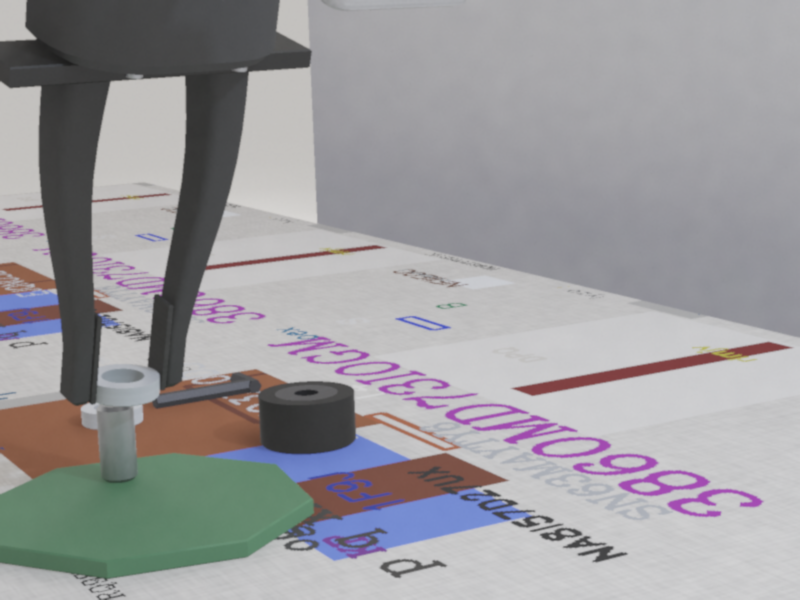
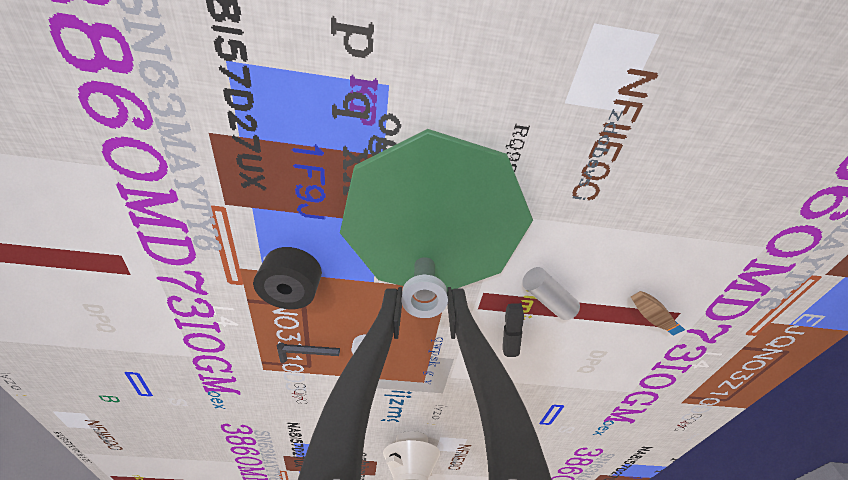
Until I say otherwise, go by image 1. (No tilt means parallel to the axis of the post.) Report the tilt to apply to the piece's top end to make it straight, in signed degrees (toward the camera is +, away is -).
-7°
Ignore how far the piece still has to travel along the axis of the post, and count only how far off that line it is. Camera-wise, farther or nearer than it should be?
Nearer
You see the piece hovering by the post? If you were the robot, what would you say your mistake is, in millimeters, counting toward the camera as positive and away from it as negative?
+5.6 mm
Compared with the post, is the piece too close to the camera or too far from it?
Too close
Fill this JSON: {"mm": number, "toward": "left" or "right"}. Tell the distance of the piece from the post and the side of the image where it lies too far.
{"mm": 2.8, "toward": "right"}
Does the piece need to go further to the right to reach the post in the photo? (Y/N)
N
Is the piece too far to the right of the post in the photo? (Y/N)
Y
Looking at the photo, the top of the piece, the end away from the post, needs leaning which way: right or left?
left
